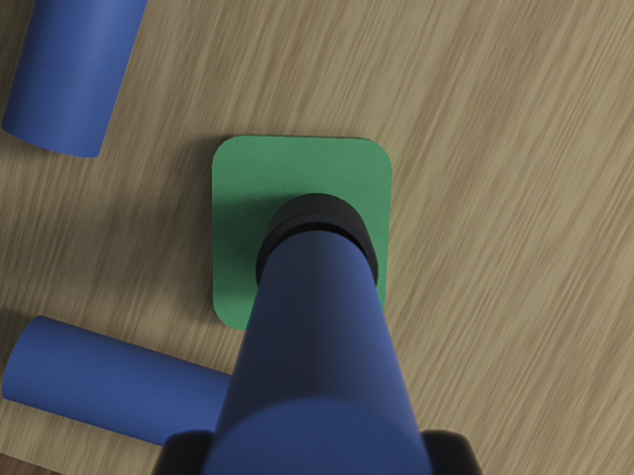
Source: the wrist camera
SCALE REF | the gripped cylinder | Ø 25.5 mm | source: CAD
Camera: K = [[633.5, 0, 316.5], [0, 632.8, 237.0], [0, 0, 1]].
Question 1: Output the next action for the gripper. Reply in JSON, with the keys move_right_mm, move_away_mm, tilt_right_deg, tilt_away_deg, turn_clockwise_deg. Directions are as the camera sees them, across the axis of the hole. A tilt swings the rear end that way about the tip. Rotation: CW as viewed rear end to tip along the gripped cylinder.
{"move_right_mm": 0.0, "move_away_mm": 0.0, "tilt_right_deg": 0, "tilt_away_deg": 0, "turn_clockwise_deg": 0}
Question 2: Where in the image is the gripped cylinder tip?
[316, 284]
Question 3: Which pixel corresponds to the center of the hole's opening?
[316, 273]
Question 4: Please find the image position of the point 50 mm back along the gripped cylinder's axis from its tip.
[316, 381]
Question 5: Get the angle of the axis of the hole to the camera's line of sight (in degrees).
16.1°
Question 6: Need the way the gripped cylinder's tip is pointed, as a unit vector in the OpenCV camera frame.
[0.00, -0.22, 0.97]
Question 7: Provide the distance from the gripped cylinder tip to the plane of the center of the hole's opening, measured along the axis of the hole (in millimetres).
9 mm
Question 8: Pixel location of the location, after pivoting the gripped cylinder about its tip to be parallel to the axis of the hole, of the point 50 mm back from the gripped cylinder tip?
[316, 381]
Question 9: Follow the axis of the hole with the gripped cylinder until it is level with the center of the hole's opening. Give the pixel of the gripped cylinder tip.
[316, 273]
